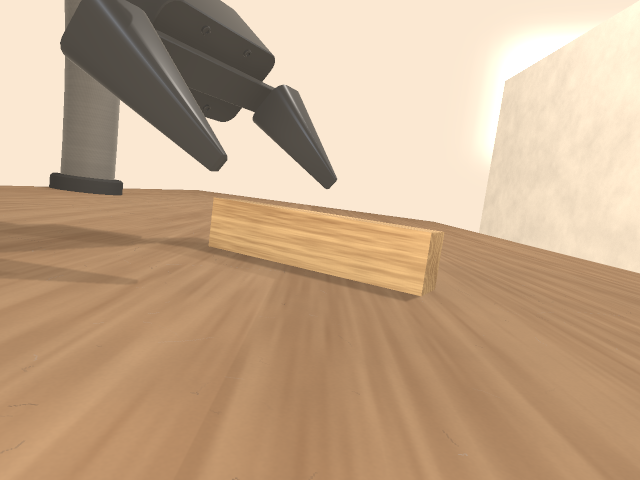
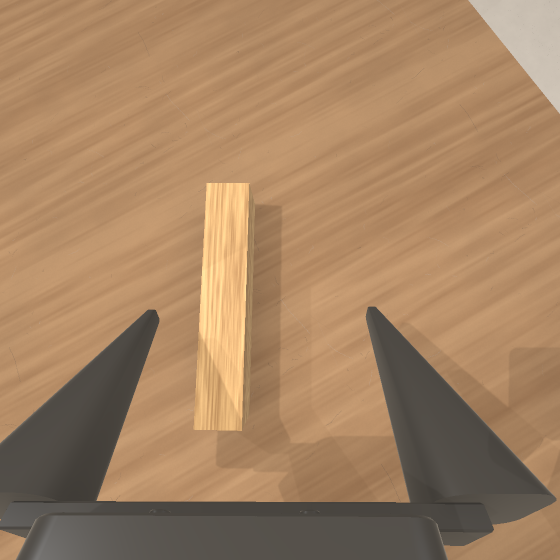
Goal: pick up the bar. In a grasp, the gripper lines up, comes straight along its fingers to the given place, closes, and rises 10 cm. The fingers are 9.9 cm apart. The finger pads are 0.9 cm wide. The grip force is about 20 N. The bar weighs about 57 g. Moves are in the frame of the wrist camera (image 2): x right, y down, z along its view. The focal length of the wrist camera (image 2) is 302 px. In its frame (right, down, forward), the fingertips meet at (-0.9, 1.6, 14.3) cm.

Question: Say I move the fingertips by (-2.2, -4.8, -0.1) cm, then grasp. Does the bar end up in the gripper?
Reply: No.

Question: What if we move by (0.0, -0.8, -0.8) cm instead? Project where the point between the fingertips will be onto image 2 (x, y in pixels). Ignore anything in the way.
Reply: (260, 296)

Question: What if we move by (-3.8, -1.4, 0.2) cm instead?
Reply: (182, 283)

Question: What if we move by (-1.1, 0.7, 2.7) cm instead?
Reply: (244, 321)
